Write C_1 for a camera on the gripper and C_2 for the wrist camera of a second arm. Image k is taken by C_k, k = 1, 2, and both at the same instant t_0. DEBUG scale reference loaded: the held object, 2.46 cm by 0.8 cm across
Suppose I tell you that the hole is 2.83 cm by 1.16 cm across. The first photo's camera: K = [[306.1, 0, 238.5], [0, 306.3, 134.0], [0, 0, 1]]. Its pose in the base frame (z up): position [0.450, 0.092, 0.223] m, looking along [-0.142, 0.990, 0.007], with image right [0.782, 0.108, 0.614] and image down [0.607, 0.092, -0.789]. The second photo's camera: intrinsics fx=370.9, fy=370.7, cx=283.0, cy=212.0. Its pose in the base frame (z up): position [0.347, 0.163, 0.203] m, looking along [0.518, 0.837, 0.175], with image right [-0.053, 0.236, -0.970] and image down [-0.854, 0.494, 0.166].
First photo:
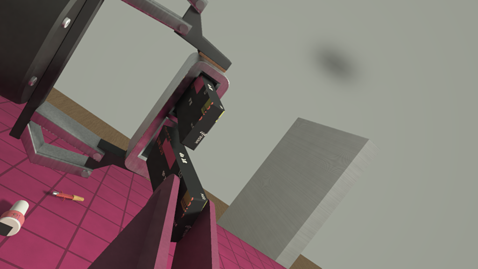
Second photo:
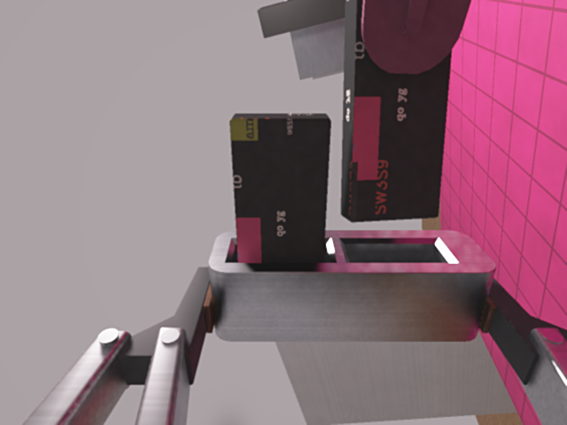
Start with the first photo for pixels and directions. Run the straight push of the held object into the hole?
Not yet. Swing the held object's rear end 11° to the left and 6° toward the viewer, pivoting on its tip. Roll it 10° clockwise, as seen from its rear end. Shift the held object 5.4 mm away from the viewer. Then guide it straight in.
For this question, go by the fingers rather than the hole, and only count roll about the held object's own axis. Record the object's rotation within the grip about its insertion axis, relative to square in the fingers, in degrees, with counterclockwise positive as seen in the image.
+15°
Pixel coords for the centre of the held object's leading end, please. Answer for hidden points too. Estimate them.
[161, 144]
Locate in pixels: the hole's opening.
[162, 142]
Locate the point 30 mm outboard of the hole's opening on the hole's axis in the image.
[161, 170]
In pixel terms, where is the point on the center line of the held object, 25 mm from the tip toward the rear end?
[170, 172]
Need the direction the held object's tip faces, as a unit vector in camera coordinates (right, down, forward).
[-0.37, -0.52, 0.76]
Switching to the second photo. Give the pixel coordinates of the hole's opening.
[395, 249]
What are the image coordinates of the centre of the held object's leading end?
[388, 217]
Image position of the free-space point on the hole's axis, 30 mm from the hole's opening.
[409, 149]
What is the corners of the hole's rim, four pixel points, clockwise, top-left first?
[344, 240], [435, 240], [451, 260], [350, 260]
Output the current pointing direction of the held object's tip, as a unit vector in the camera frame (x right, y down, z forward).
[0.01, 0.98, 0.22]
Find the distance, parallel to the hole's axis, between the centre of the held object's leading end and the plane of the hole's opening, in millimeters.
12.1 mm
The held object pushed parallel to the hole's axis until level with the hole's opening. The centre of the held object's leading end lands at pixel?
[383, 255]
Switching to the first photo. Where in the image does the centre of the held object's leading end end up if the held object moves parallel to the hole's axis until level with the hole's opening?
[161, 134]
